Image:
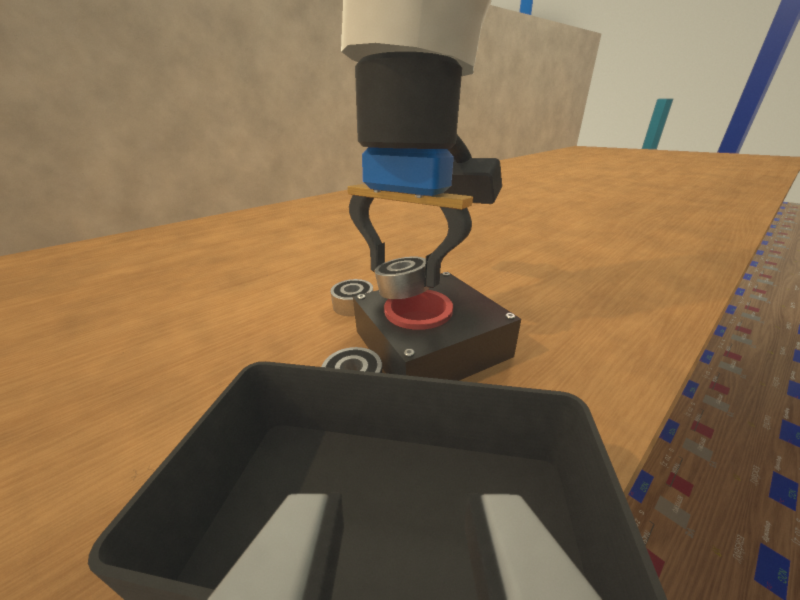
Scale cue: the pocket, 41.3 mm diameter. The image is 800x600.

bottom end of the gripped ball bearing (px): (405, 287)
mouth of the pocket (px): (418, 304)
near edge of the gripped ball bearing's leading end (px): (404, 298)
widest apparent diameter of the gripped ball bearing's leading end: 52 px
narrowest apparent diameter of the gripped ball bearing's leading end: 19 px
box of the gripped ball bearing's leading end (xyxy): [379, 277, 430, 299]
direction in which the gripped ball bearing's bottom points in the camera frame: [0.18, 0.90, 0.40]
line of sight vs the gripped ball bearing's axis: 68°
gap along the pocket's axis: 5.9 mm
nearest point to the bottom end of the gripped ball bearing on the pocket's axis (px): (418, 298)
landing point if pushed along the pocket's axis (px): (405, 294)
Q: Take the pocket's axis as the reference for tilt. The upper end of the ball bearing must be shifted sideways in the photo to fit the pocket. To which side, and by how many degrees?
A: Right, 9°
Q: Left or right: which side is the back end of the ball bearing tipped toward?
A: Left
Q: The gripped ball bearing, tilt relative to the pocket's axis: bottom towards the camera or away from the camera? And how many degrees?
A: towards, 6°
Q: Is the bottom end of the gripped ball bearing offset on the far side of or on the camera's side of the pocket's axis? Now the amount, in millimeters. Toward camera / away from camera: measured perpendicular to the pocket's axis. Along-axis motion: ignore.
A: far side, 16.4 mm
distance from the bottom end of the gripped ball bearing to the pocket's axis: 19.2 mm
